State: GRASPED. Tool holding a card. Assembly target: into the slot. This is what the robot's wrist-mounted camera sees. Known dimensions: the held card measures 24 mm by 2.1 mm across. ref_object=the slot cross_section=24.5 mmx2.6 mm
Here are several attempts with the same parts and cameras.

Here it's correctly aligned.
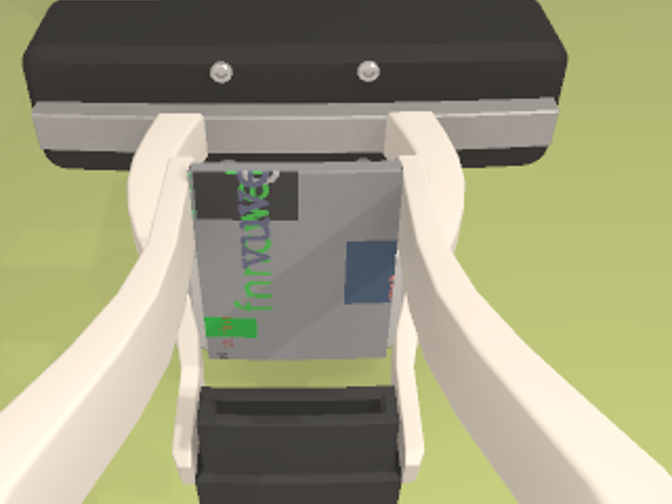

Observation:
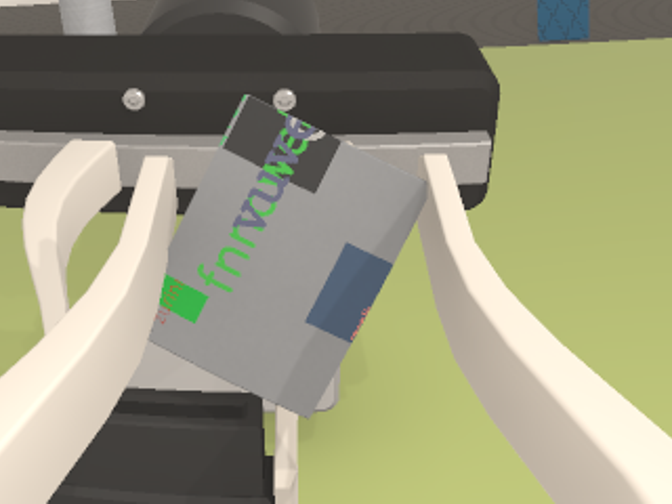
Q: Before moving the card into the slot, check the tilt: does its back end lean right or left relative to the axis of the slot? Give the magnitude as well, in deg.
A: right, 30°

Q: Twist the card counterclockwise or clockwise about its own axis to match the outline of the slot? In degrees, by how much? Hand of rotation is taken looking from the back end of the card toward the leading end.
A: counterclockwise, 8°

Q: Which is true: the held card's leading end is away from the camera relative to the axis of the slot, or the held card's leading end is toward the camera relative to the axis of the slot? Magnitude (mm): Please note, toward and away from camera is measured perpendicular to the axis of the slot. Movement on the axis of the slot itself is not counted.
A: toward, 5.0 mm

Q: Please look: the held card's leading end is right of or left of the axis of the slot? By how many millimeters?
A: right, 9.2 mm

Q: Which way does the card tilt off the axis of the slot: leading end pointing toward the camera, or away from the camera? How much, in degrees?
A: toward, 14°

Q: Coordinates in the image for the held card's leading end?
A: [218, 374]
